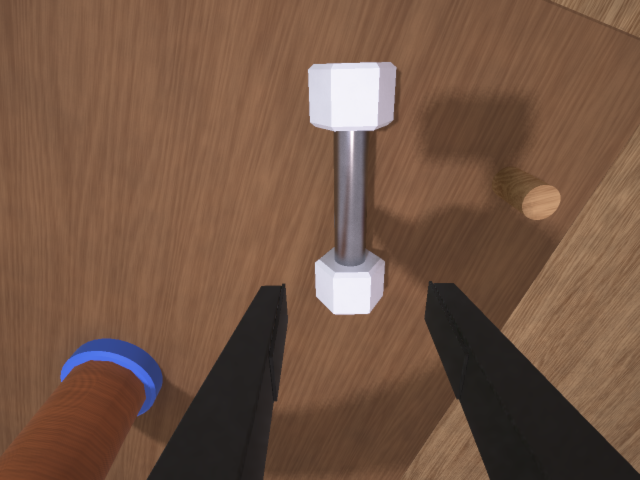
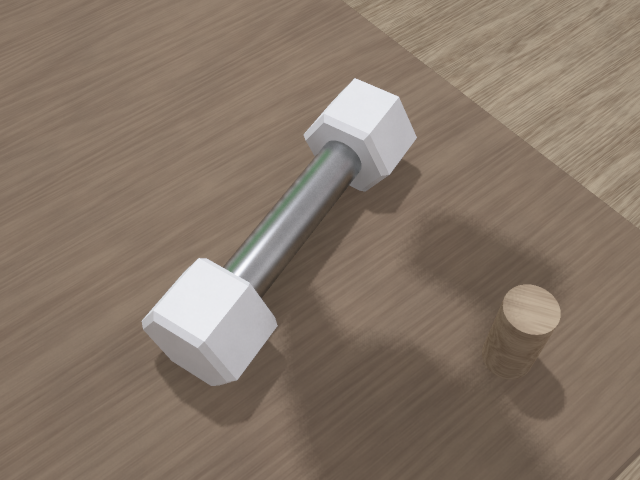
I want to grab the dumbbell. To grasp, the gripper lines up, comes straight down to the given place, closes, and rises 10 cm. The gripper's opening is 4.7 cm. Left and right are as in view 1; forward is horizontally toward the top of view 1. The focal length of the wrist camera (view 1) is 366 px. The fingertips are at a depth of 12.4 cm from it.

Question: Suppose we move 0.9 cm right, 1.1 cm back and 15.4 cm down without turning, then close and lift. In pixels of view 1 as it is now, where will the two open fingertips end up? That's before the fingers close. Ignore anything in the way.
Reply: (318, 192) and (382, 191)

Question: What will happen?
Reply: It's held firmly, and lifts cleanly.

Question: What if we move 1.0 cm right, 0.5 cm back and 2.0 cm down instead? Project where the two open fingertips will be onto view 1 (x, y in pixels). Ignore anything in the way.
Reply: (317, 283) and (437, 282)

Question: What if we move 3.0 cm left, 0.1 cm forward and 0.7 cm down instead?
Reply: (203, 287) and (335, 285)
